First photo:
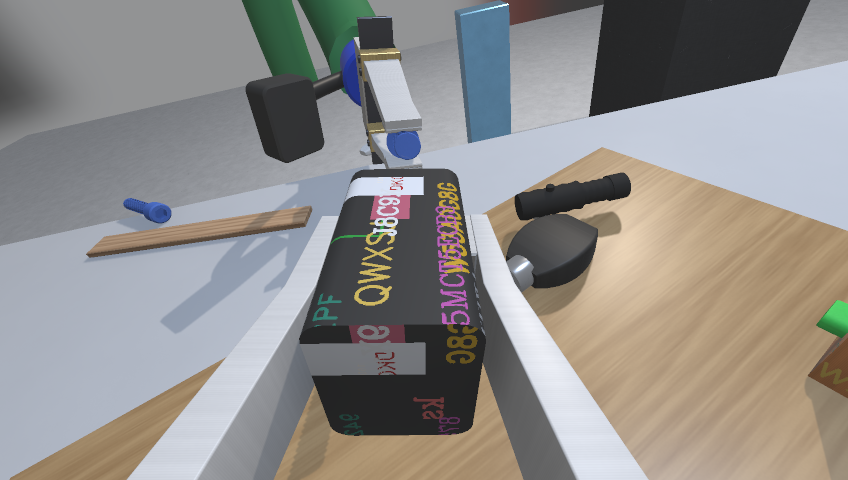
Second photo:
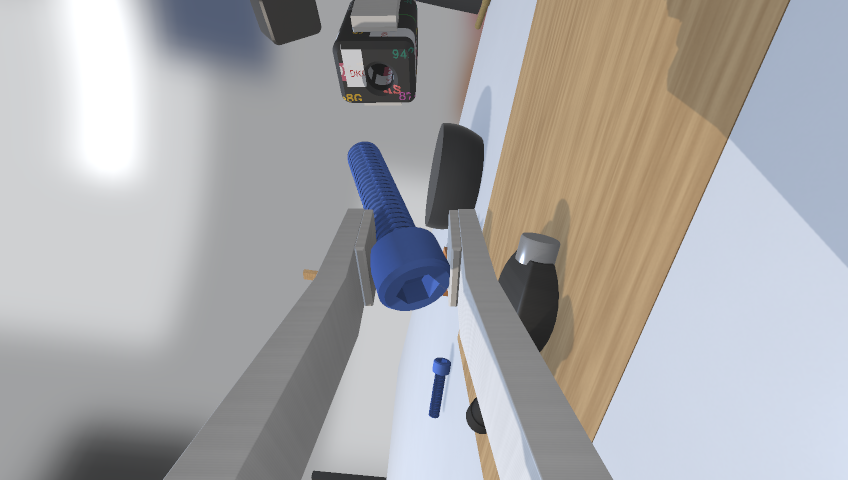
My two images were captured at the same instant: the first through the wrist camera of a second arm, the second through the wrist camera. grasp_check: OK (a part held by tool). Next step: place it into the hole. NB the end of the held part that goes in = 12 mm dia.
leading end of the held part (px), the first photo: [407, 146]
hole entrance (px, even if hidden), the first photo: [411, 226]
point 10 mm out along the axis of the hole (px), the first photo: [412, 208]
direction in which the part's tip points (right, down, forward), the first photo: [0.10, 0.31, -0.95]
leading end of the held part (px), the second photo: [363, 156]
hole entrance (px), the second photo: [380, 79]
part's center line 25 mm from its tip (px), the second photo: [381, 198]
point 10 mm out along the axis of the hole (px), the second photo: [378, 90]
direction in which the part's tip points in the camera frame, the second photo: [-0.32, -0.68, 0.66]
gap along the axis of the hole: 59.2 mm
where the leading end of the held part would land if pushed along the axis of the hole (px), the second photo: [379, 72]
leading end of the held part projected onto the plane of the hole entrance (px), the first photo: [401, 226]
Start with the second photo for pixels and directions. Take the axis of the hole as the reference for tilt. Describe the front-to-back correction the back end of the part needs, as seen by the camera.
Leaning away from the camera
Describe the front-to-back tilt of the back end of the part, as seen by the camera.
Leaning toward the camera
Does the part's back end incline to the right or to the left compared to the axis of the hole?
right
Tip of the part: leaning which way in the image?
Left
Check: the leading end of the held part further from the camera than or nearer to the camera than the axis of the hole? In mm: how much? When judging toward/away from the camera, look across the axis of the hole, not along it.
3.0 mm nearer
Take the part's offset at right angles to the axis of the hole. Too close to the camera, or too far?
Too close.
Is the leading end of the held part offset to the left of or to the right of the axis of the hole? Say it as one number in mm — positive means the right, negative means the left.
-0.8
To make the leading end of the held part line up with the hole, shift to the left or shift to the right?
right
